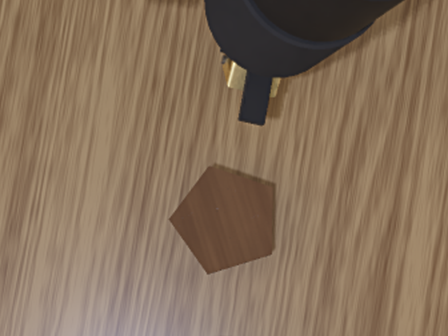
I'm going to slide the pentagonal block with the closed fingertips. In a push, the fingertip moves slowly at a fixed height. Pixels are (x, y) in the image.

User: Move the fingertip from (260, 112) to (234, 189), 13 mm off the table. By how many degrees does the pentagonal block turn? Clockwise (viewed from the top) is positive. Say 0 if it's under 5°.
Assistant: 0
